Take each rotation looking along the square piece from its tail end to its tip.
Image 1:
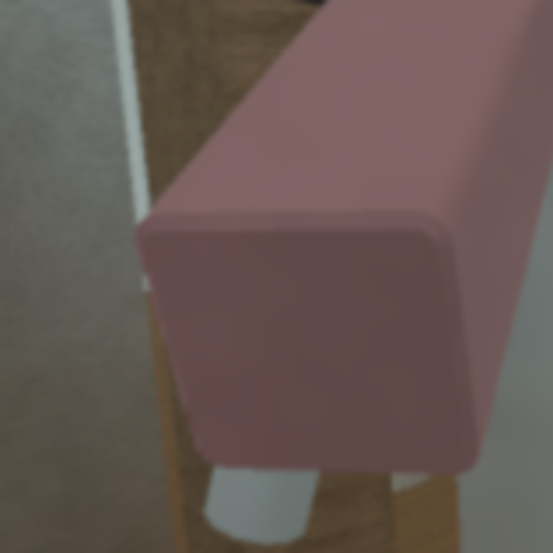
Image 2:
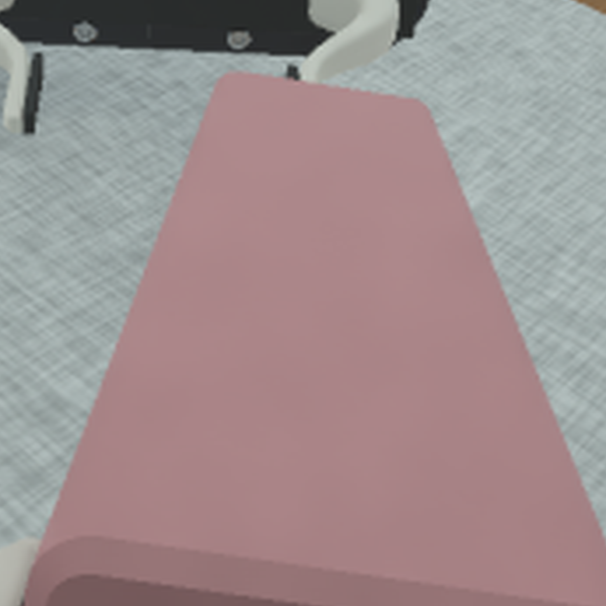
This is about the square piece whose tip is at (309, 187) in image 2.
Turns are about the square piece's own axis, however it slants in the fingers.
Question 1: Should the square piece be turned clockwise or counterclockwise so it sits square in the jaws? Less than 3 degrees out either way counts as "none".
counterclockwise

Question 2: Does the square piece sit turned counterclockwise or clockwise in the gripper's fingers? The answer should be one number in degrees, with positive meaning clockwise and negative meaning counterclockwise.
9.1
